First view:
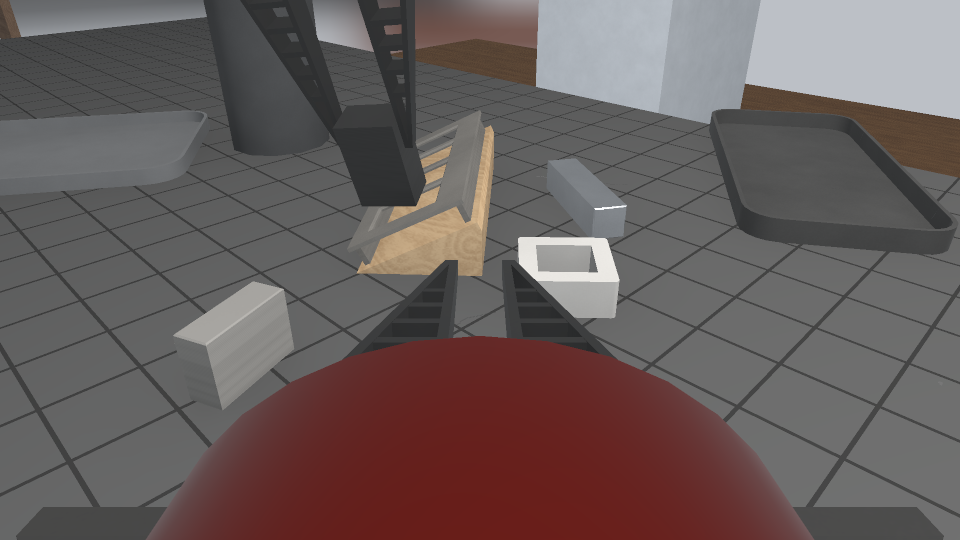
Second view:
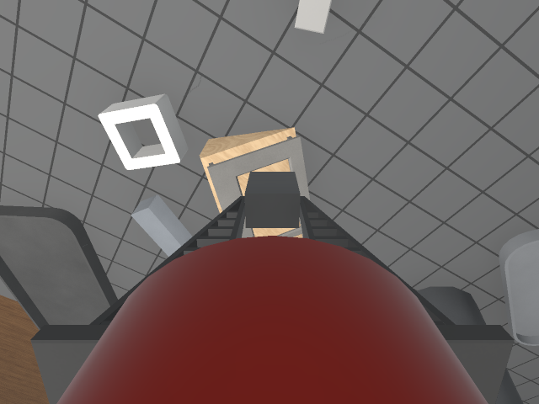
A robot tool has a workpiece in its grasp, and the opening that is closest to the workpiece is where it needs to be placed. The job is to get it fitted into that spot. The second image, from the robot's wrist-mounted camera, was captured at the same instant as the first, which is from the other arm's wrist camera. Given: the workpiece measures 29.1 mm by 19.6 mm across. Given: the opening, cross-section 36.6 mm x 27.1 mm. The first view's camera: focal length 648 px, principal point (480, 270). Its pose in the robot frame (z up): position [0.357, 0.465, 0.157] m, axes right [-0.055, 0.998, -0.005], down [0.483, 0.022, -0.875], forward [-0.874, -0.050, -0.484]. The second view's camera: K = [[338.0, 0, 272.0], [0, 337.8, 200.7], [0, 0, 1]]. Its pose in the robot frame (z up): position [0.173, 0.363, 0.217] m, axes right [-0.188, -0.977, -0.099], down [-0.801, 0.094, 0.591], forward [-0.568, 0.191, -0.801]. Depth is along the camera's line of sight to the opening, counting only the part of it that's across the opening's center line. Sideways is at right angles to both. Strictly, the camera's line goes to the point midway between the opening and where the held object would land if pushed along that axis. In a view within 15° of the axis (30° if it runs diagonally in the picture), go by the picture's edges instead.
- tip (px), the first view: (394, 193)
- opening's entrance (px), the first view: (405, 205)
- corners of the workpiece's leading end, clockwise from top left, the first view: (373, 182), (426, 181), (416, 206), (361, 206)
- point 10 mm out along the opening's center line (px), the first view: (396, 188)
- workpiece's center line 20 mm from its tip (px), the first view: (383, 161)
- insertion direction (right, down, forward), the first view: [0.44, 0.80, 0.41]
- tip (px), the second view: (272, 186)
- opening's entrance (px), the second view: (267, 185)
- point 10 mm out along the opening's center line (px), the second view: (272, 191)
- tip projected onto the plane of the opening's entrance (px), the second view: (268, 180)
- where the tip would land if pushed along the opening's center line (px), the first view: (403, 208)

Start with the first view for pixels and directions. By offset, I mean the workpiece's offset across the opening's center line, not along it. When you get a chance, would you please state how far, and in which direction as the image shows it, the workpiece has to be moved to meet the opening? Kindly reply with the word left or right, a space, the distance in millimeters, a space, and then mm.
right 2.2 mm

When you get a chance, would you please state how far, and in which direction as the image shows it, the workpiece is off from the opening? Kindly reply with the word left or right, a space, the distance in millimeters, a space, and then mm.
left 2.2 mm

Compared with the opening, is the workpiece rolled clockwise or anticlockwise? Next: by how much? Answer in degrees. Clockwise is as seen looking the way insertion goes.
clockwise, 14°

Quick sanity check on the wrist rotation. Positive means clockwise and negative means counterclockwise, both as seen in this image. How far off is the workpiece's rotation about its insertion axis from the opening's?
14°

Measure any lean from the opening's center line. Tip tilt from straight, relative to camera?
21° away from the camera.

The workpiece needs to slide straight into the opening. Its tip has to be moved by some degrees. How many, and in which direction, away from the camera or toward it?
21 degrees, toward the camera.

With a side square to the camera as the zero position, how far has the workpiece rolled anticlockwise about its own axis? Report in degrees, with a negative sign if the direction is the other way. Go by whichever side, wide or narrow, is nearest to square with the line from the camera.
-28

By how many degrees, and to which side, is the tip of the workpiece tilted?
10° to the left

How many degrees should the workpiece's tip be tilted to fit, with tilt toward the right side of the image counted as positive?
10°

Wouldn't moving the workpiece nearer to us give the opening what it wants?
No

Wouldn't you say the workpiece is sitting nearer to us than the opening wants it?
Yes
